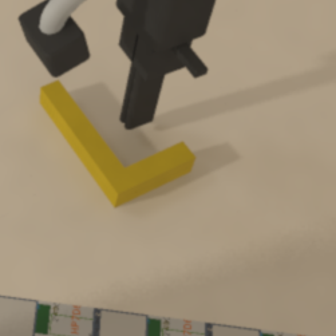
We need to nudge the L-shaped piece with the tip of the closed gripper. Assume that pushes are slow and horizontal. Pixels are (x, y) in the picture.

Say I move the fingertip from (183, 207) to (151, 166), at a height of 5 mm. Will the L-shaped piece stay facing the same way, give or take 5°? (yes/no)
no
